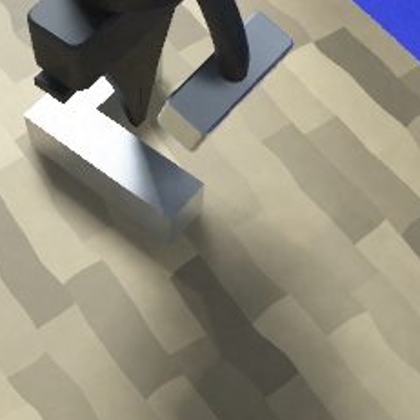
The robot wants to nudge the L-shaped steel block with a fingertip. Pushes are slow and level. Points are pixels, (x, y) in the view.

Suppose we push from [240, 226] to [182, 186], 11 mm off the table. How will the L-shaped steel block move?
It slides along with almost no turn.
